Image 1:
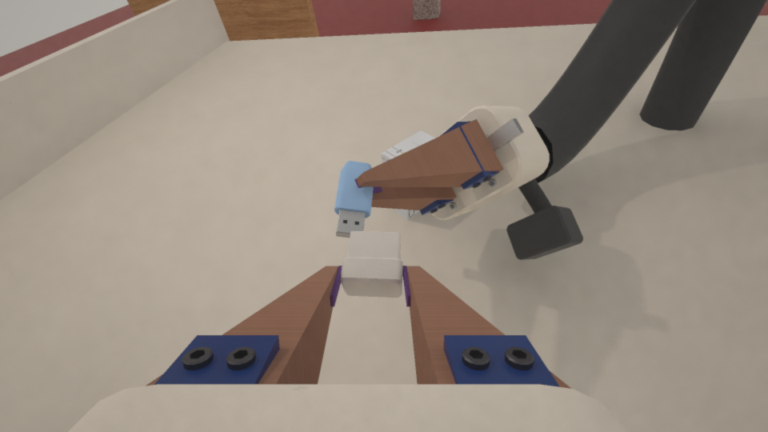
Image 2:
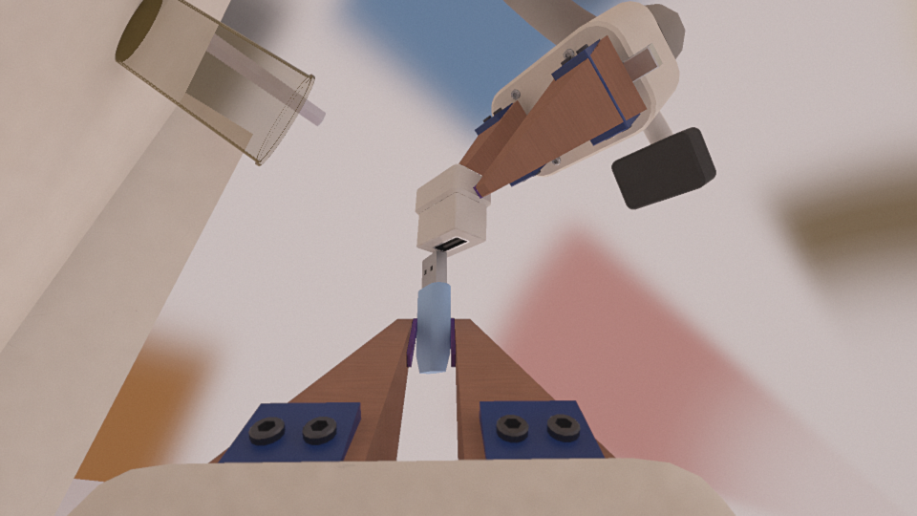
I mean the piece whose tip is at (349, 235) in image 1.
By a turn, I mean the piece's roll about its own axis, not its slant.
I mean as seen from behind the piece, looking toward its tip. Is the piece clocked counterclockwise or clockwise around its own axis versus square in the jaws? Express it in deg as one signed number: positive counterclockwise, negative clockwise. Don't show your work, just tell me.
-27
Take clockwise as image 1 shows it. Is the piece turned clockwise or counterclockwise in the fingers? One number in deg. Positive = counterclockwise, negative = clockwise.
27
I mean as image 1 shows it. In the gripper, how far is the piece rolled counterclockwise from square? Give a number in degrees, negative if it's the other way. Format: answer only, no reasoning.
27
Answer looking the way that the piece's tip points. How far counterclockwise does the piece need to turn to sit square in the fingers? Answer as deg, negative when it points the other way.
27
